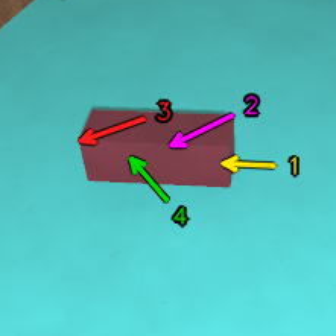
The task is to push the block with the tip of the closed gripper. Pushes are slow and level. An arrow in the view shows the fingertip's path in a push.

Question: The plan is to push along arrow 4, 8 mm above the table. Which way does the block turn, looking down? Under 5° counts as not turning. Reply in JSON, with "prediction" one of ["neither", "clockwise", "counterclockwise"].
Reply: {"prediction": "clockwise"}
